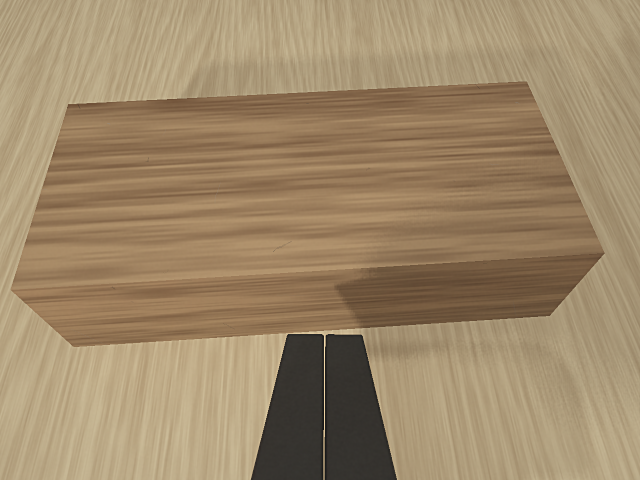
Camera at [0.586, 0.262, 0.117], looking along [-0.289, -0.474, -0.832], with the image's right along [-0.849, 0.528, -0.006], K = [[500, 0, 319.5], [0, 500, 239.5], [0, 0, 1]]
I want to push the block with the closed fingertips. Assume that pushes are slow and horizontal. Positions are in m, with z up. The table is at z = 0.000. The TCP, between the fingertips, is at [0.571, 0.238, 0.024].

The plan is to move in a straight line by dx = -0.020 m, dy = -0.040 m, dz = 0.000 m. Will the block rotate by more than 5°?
No
